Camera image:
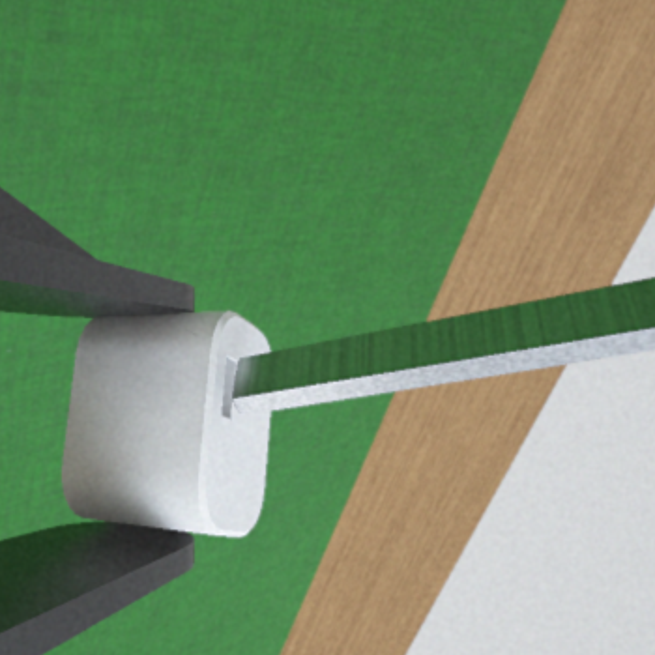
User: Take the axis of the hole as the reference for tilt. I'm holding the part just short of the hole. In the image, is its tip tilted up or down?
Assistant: Down
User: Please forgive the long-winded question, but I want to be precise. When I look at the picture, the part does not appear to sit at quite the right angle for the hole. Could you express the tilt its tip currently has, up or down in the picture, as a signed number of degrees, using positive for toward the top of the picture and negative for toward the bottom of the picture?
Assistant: -10°
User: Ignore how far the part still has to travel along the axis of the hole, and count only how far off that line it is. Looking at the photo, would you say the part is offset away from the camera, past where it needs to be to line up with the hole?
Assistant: No
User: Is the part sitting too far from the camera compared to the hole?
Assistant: No
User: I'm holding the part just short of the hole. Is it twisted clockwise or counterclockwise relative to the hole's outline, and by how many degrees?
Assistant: Clockwise, 31 degrees.
